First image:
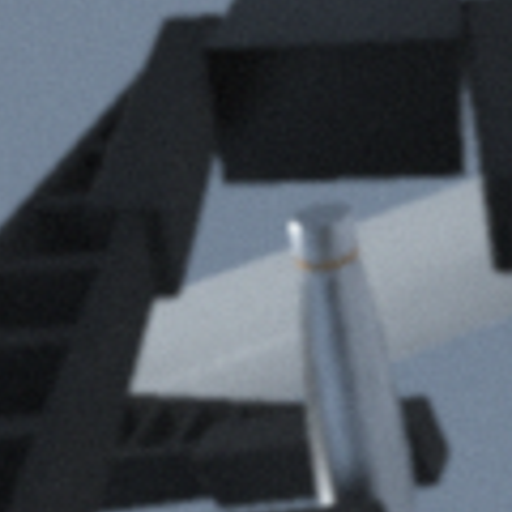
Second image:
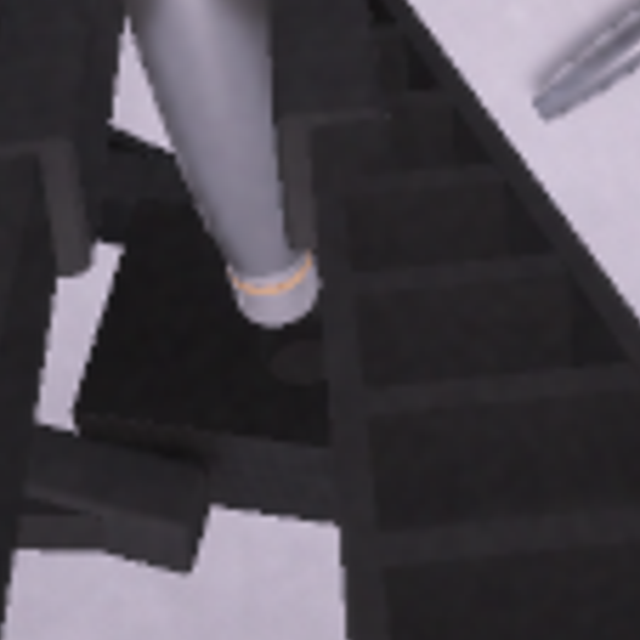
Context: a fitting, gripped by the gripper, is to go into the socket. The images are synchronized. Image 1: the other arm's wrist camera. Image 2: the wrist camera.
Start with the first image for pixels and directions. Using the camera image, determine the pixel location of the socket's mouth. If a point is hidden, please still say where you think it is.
(345, 93)
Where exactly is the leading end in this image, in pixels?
(320, 214)
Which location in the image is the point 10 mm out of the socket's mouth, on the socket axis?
(351, 165)
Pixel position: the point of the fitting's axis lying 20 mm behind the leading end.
(344, 357)
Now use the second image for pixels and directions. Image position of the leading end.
(278, 291)
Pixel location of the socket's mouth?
(303, 343)
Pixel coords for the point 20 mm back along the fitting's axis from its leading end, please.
(239, 145)
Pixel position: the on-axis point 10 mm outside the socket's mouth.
(296, 289)
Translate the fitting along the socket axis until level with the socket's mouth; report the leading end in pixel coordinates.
(291, 382)
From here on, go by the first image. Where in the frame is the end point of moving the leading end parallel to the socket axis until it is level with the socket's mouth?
(308, 96)
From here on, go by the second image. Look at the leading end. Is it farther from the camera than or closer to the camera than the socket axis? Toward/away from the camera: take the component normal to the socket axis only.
closer
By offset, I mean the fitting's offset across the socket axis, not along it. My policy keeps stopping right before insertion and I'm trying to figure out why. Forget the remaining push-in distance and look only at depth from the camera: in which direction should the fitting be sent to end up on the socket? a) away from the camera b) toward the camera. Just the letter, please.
a
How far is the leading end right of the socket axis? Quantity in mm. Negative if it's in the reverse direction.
-1.8
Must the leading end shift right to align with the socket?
yes
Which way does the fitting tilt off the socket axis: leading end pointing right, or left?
right
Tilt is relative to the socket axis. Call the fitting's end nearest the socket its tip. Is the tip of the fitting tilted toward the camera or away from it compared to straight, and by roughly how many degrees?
Toward the camera, 7°
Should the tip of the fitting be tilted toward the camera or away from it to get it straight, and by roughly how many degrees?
Away from the camera, 7°
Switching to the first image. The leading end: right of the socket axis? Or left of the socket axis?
left
